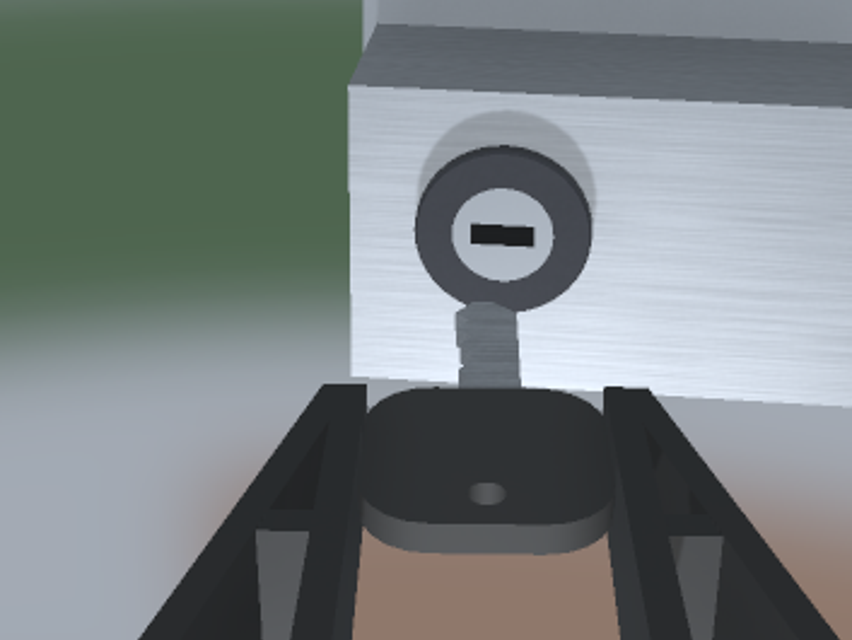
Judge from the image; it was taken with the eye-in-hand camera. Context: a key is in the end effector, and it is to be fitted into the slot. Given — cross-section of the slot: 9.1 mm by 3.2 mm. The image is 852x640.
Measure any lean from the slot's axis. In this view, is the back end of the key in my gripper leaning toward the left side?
No
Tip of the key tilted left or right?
Left
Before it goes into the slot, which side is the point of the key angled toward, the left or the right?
It's angled toward the left.
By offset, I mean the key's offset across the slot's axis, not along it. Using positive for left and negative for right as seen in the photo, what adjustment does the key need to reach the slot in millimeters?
-1.2 mm
